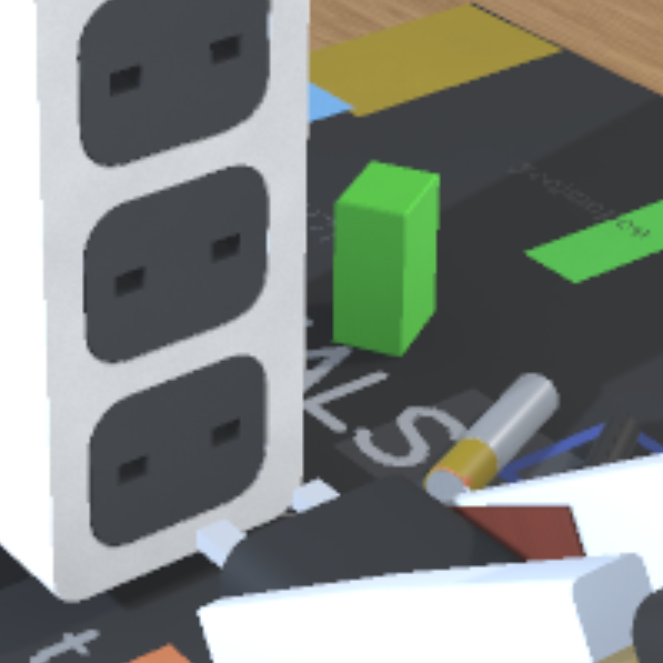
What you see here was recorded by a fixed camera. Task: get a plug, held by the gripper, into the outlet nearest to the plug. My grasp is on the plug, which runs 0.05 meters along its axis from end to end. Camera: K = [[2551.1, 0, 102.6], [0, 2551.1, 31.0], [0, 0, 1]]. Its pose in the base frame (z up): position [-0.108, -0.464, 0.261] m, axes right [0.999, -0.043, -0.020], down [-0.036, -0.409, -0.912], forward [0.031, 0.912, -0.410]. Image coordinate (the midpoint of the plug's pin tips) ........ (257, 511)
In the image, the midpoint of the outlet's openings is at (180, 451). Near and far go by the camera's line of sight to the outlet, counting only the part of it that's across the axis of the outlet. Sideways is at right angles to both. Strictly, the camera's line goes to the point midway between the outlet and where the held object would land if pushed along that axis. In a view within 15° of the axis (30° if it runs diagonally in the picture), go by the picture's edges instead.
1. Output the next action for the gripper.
It's lined up and straight, so slide it straight in.
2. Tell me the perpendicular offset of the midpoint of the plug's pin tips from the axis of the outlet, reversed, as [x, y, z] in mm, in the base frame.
[0.0, 0.0, 0.0]
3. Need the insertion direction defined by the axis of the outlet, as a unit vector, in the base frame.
[-0.52, 0.85, 0.00]
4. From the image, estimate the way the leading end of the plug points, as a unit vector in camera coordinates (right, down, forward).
[-0.56, -0.33, 0.76]
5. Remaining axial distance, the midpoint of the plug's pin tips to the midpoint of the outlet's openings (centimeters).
2.5 cm
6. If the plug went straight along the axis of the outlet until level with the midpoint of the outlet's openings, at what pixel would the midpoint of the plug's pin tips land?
(180, 451)
